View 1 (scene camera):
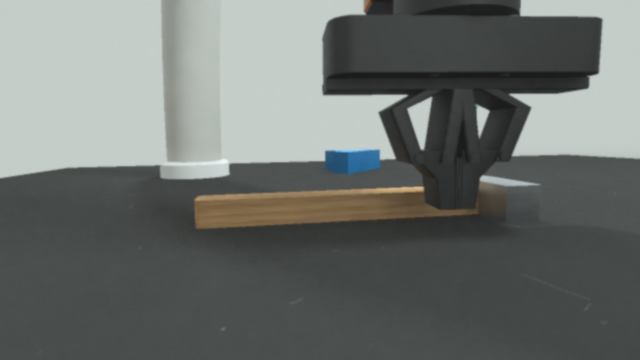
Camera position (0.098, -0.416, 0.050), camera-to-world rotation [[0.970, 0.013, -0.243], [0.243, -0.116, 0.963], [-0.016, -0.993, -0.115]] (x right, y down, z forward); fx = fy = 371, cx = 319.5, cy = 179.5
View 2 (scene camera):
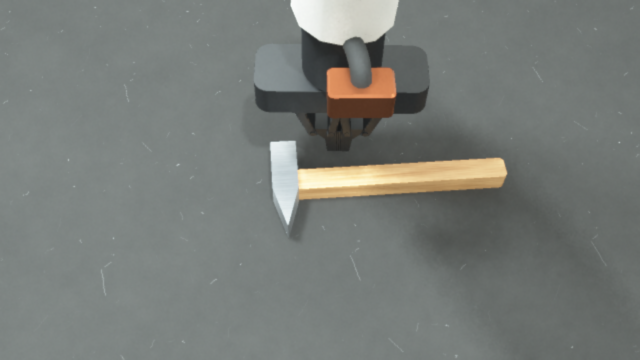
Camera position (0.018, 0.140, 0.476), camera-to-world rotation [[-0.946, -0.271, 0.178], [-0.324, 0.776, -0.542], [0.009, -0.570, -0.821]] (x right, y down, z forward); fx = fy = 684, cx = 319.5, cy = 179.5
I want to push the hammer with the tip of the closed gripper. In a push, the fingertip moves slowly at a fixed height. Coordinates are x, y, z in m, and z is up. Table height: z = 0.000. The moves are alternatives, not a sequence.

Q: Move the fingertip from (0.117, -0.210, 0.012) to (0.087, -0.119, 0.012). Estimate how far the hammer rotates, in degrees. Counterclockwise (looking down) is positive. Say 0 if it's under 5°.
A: -70

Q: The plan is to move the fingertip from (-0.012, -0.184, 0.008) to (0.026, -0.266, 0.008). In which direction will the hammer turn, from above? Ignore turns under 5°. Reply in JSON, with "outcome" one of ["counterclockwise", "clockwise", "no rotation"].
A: {"outcome": "counterclockwise"}

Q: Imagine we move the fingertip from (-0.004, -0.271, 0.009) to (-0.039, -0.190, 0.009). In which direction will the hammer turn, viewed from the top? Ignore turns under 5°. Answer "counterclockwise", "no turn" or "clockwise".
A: clockwise

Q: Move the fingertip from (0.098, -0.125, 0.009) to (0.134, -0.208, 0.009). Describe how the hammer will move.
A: It slides, and turns counterclockwise by about 55° (seen from above).

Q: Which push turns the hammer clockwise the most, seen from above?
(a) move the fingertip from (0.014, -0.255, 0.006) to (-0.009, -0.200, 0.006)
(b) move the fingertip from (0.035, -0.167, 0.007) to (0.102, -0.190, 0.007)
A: (a)

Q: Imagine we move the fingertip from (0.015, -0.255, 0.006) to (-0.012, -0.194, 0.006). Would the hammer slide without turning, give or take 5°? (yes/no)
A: no
